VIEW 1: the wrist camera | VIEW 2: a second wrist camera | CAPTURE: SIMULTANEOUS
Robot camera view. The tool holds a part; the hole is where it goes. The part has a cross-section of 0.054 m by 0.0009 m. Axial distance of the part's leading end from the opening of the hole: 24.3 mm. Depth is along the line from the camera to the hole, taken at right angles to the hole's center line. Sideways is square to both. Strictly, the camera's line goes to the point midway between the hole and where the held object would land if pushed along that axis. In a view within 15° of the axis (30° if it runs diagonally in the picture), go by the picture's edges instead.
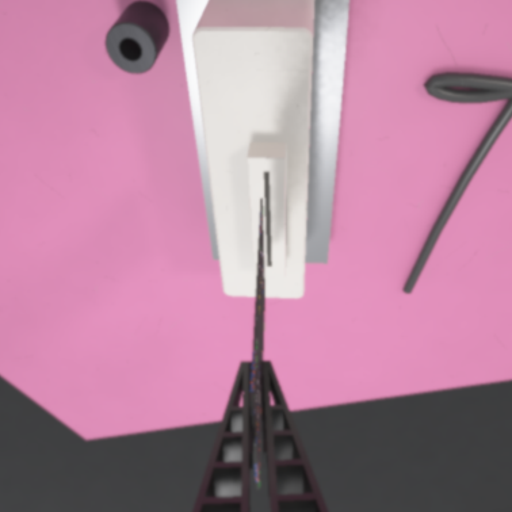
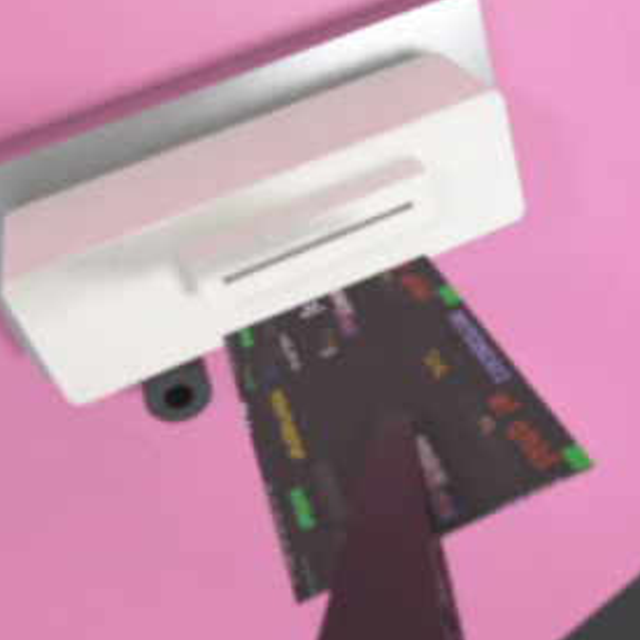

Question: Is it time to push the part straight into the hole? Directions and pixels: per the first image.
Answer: Not yet. Tilt the part's rear end 3° left, pivoting on its leading end. Move the part 0.6 mm right and 5.4 mm to the far side. Then slide it straight in.
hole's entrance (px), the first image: x=268, y=223
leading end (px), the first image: x=263, y=251
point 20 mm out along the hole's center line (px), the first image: x=264, y=253
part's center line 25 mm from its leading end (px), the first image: x=261, y=295
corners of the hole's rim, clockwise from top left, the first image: x=263, y=171, x=269, y=171, x=272, y=266, x=266, y=266
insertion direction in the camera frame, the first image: [0.08, -0.70, 0.70]
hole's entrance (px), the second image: x=320, y=242
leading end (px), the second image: x=325, y=294
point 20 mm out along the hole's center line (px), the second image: x=341, y=277
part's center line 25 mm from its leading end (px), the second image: x=352, y=345
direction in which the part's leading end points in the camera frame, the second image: [-0.33, -0.42, 0.85]
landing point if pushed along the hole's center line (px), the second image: x=301, y=249
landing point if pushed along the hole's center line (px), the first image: x=267, y=213
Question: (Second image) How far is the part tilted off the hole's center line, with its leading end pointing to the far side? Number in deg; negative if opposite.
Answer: 3
